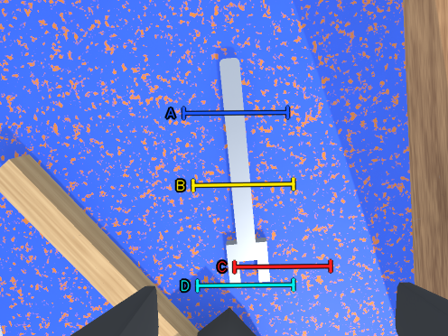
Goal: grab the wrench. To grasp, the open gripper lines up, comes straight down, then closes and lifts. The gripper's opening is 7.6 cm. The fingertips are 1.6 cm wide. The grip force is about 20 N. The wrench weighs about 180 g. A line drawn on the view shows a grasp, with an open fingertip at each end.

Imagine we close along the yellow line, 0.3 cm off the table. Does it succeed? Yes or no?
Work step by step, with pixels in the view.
Open fingertips: (193, 185) and (293, 184)
Way in: clear.
The fingers overlap it by 0.5 cm from their tips.
Width at the pads: 1.4 cm
Once gripped, the pads press on it head-on.
Weight: about 180 g
Center of mass: (241, 185), 0.1 cm horizontally from the middle of where it's gripped
The pads can hold that.
Answer: Yes
